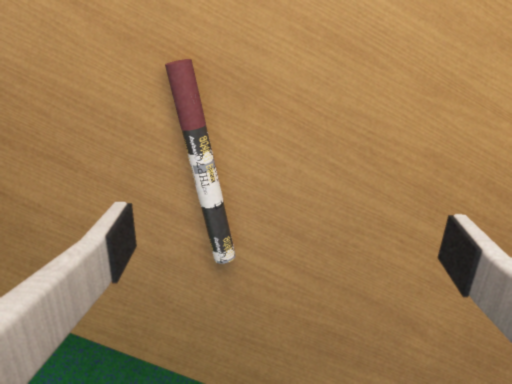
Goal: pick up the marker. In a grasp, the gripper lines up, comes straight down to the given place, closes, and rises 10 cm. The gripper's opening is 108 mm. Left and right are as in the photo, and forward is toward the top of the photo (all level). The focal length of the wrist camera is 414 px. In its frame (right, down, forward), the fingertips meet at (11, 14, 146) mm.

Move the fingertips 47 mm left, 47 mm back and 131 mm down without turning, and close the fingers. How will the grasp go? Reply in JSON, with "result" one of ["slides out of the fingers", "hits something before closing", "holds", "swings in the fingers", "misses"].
{"result": "holds"}

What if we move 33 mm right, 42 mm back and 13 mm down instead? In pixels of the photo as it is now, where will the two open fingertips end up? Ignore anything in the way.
(234, 297) and (491, 308)

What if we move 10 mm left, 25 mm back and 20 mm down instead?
(133, 252) and (389, 262)

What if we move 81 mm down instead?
(179, 148) and (383, 155)
